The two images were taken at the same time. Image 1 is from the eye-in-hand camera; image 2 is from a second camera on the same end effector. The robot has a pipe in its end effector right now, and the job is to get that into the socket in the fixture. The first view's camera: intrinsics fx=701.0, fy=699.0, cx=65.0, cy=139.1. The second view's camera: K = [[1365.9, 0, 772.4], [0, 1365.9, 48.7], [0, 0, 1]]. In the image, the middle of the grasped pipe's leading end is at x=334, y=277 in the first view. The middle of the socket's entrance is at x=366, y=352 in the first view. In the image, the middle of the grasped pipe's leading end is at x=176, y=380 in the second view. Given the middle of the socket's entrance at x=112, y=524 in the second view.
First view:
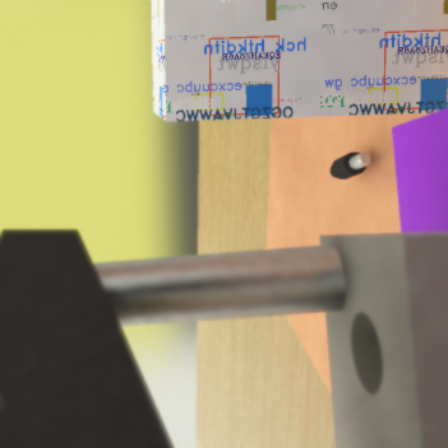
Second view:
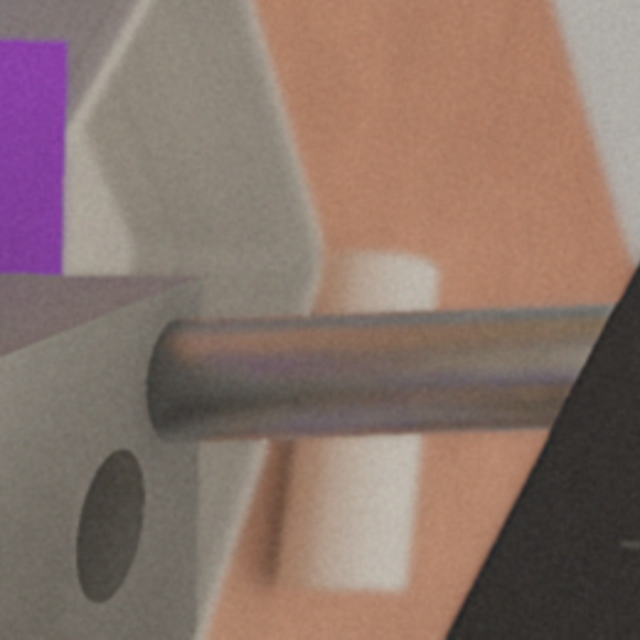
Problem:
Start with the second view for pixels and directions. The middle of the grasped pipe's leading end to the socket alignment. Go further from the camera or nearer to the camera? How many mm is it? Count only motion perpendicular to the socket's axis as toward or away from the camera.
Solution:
nearer, 6.1 mm
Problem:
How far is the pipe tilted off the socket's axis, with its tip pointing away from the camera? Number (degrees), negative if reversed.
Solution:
+3.8
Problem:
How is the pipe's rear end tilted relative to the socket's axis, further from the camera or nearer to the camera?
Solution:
nearer
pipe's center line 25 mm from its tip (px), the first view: x=148, y=291
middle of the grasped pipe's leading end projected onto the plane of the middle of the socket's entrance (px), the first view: x=338, y=277
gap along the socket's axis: 0.5 mm
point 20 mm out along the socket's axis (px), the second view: x=416, y=528
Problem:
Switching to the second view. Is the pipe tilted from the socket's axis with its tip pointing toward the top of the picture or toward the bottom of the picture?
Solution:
down
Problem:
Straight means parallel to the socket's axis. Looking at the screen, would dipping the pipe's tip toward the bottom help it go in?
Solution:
No
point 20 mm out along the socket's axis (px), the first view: x=201, y=356
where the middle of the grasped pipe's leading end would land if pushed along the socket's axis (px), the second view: x=169, y=380
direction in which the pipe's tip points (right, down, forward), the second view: [-1.00, 0.04, 0.04]
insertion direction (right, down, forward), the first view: [1.00, -0.03, -0.03]
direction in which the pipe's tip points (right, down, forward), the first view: [0.99, -0.09, -0.08]
